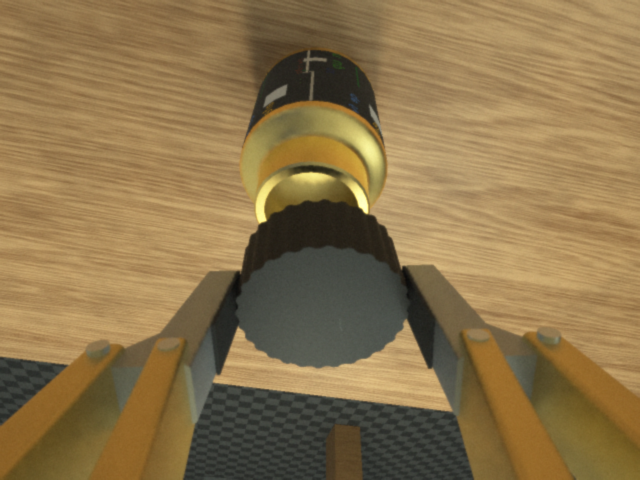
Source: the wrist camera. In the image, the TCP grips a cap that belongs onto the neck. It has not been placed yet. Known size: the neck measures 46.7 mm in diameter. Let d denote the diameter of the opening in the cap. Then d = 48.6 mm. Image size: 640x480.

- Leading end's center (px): [320, 263]
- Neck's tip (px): [311, 212]
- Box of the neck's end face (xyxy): [255, 165, 367, 252]
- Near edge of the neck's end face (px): [312, 165]
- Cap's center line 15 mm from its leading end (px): [321, 293]
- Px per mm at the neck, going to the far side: 1.9
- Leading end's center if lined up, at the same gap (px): [309, 261]
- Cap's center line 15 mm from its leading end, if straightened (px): [319, 296]
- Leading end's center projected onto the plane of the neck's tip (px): [321, 215]
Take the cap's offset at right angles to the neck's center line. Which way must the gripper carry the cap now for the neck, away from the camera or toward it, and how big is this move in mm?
Toward the camera, 1 mm.
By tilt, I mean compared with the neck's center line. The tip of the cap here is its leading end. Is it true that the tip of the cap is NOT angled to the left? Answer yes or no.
no
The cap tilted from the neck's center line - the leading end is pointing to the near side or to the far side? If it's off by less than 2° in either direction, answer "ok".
Far side
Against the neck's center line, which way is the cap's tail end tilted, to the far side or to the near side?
Near side
